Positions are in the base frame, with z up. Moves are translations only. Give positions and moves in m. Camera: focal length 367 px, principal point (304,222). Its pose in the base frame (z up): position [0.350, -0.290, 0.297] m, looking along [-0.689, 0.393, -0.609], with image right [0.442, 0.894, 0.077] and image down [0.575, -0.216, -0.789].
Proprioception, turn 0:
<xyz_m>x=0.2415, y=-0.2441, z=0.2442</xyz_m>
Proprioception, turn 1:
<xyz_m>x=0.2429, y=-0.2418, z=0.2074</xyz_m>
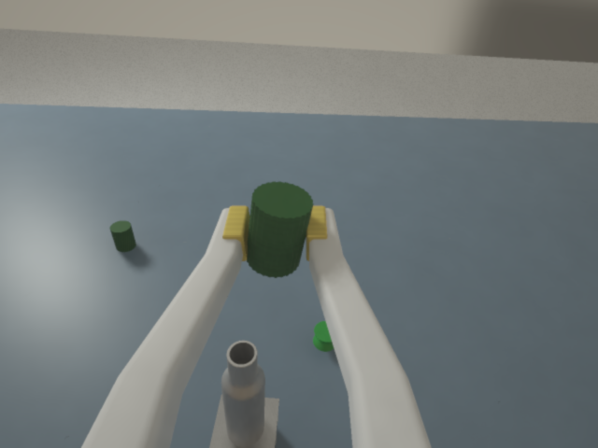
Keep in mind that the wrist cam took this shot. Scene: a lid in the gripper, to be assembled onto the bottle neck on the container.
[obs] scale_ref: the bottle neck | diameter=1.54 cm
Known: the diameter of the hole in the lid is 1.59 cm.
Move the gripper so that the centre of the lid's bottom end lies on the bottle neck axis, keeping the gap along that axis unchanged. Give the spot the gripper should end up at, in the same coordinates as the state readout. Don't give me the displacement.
x=0.2377, y=-0.2548, z=0.2074
